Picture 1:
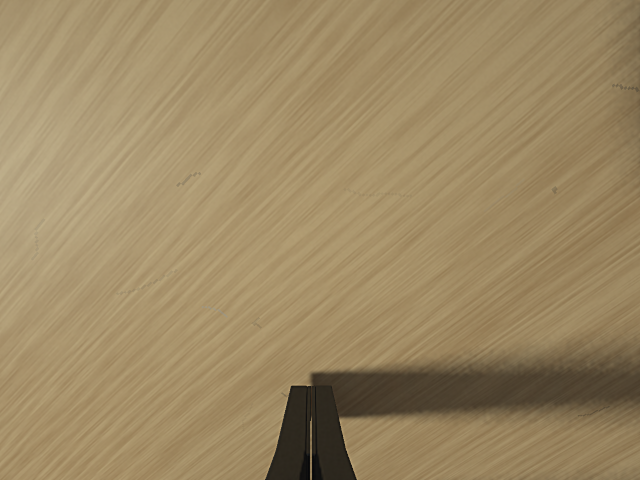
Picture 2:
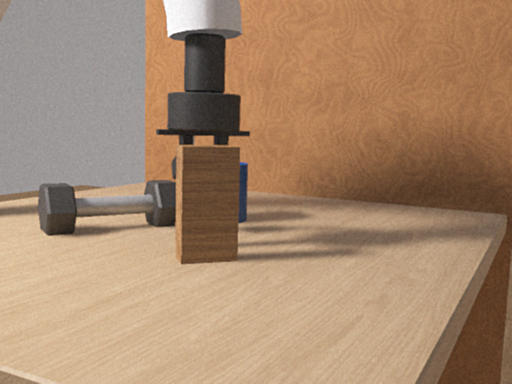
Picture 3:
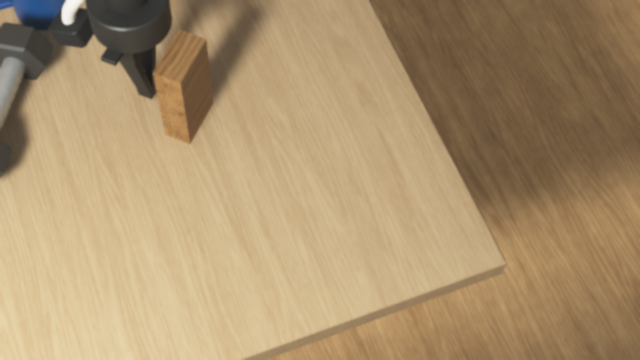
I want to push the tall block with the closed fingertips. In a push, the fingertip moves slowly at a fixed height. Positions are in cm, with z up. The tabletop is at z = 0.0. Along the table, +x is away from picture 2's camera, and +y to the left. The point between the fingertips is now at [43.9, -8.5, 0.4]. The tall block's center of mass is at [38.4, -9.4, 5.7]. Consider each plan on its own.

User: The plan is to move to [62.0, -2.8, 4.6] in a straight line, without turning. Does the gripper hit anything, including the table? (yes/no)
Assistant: yes

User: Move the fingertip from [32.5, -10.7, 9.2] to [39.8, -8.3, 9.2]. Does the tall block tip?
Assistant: Yes

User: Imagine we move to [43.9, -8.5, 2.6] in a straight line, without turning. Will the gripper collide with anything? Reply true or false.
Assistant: false

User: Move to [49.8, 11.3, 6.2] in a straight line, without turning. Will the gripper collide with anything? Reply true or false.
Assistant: true
